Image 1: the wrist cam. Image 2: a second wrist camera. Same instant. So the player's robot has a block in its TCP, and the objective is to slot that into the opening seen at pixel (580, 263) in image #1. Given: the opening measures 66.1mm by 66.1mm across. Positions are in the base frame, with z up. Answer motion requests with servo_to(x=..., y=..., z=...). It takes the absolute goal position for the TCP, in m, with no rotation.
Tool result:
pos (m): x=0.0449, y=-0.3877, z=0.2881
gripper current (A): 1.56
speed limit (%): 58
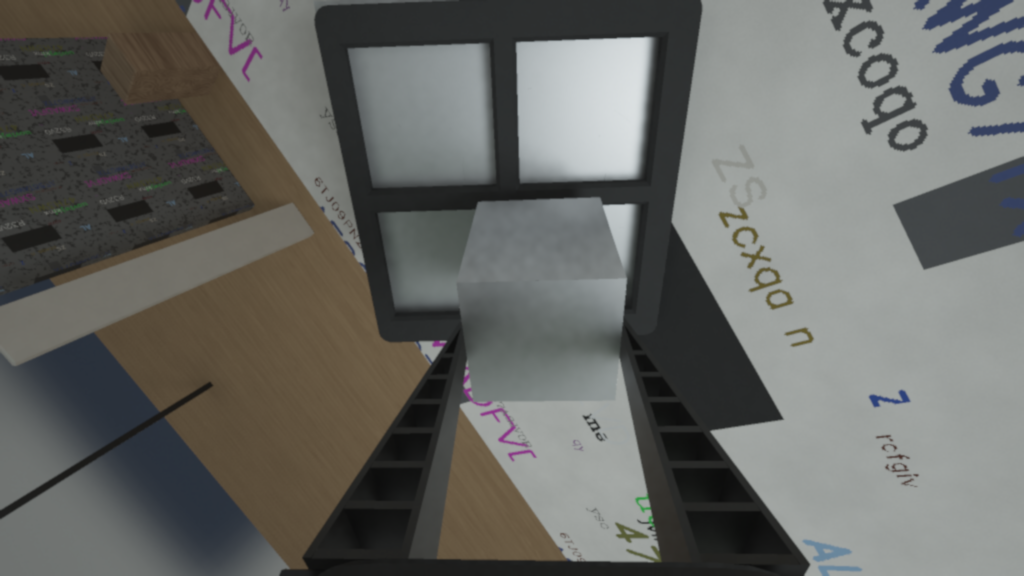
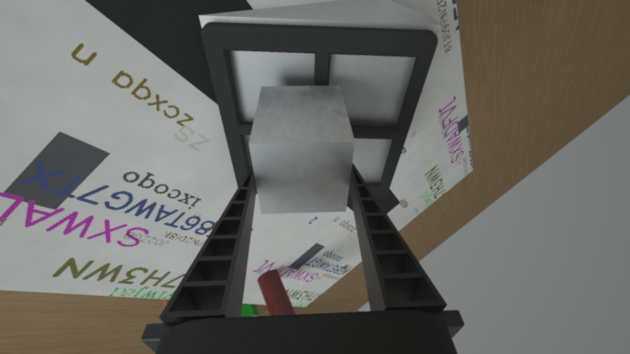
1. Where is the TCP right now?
x=0.0449, y=-0.3877, z=0.2881
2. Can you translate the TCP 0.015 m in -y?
servo_to(x=0.0449, y=-0.4027, z=0.2881)
